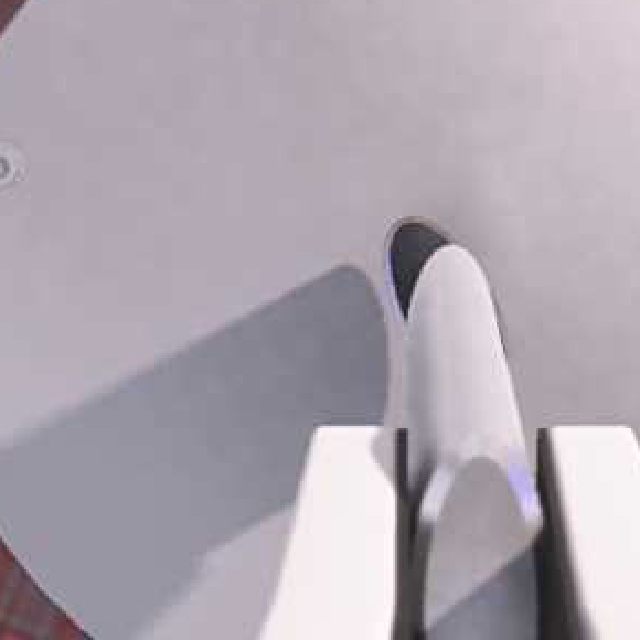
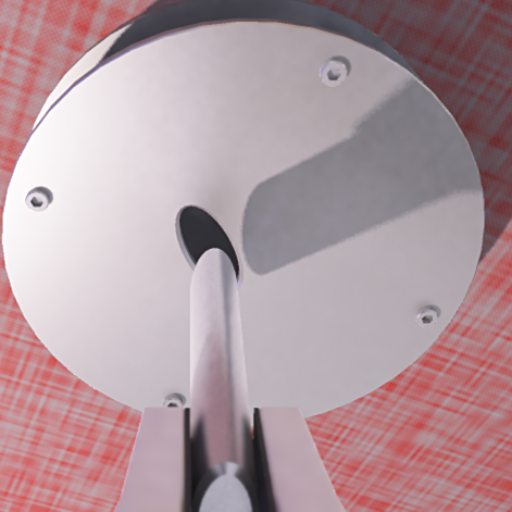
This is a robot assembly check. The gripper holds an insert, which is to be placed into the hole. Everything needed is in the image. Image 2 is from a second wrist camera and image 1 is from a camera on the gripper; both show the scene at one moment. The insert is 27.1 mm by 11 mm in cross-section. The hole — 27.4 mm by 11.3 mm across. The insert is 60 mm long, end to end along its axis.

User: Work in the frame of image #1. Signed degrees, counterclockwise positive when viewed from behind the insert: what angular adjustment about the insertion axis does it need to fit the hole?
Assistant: +25.2
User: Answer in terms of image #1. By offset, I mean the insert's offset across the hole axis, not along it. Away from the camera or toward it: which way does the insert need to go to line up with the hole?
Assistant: away
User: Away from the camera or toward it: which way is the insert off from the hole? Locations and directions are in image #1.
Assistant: toward
